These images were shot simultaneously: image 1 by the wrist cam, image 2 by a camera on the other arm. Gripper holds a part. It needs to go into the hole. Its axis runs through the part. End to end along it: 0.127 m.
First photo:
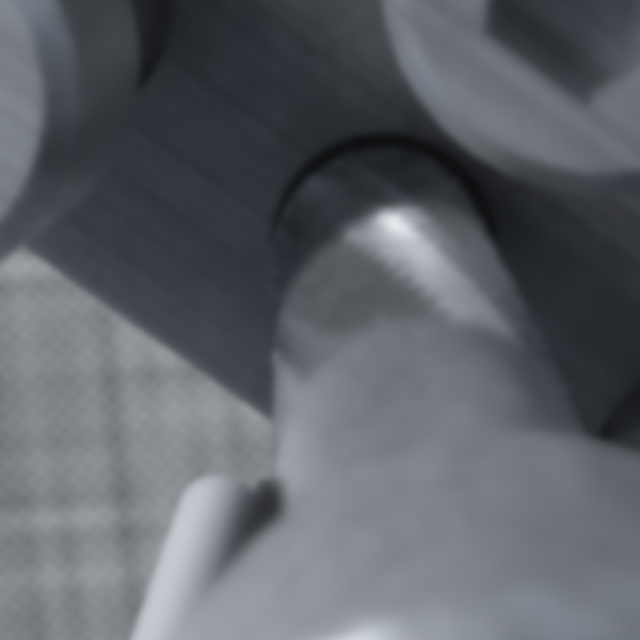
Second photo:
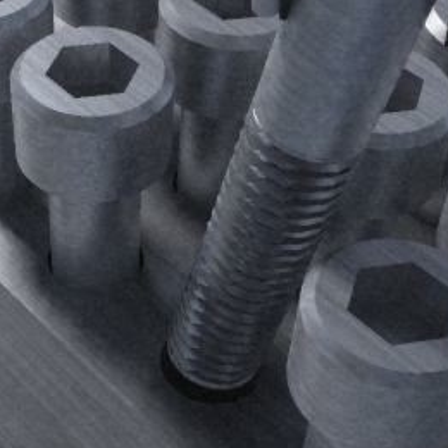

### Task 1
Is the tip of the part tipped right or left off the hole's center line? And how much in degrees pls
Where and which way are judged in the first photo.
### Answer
10° left
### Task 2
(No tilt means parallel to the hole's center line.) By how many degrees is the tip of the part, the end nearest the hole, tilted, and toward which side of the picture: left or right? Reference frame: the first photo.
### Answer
10° to the left
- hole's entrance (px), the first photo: x=384, y=244
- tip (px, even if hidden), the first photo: x=380, y=251
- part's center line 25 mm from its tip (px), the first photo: x=395, y=317
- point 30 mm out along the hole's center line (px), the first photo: x=336, y=326
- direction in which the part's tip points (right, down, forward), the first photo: [-0.18, -0.11, 0.98]
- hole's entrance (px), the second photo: x=212, y=361
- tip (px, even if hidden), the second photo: x=213, y=351
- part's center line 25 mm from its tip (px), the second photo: x=246, y=273
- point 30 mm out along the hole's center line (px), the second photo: x=223, y=261
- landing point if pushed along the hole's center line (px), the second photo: x=212, y=361
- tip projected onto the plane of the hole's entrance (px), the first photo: x=384, y=244
